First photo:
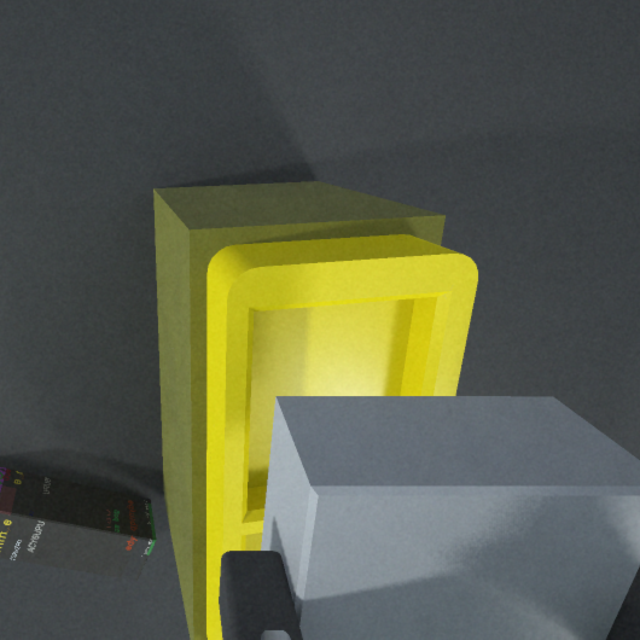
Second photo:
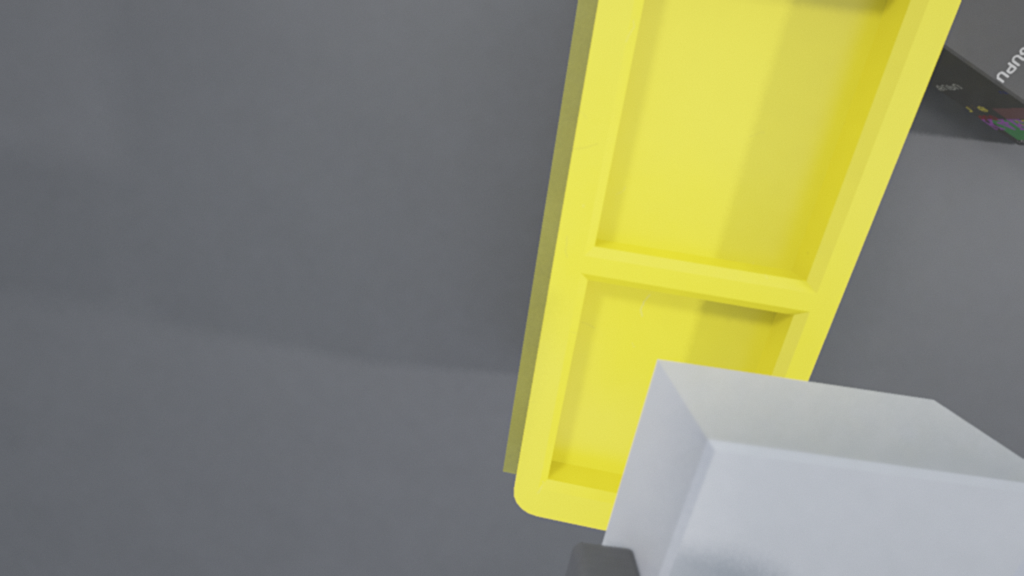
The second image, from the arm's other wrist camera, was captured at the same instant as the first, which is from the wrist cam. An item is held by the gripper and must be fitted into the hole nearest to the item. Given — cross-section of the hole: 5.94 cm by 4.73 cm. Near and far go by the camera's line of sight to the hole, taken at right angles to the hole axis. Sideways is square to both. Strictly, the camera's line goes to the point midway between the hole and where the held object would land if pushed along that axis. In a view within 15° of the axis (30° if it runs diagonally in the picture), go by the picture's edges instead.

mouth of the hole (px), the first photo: (341, 413)
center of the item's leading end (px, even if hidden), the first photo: (384, 526)
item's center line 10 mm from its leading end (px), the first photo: (410, 575)
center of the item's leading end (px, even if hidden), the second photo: (737, 517)
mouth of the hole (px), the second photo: (659, 409)
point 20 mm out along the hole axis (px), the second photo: (674, 463)
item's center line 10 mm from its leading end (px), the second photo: (765, 565)
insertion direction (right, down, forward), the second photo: [0.13, -0.33, 0.93]
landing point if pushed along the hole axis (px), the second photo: (695, 412)
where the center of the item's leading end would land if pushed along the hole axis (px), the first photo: (309, 421)
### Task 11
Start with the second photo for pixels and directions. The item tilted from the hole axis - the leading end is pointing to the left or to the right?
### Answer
left
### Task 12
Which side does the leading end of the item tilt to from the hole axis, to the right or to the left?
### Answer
left
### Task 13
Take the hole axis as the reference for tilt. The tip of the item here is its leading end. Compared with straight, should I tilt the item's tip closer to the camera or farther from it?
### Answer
Farther from the camera.
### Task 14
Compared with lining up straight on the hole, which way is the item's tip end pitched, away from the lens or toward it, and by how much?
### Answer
Toward the lens, 3°
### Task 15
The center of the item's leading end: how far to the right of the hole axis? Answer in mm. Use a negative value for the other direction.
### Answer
+8.0
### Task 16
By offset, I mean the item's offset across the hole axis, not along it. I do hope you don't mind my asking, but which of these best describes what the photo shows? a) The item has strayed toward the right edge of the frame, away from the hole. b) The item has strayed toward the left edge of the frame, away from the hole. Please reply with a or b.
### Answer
a
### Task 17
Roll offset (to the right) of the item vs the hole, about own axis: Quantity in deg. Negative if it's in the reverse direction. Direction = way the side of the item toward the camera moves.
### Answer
+2
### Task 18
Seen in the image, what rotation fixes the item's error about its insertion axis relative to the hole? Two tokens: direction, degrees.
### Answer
anticlockwise 2
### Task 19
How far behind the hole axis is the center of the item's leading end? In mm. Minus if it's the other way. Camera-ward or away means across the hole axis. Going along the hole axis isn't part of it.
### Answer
+3.3
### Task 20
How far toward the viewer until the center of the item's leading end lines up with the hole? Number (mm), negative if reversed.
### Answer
+3.3
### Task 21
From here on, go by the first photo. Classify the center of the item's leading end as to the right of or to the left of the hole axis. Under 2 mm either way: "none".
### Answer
left
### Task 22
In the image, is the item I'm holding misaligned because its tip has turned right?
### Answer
Yes
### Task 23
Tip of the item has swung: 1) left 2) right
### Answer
2
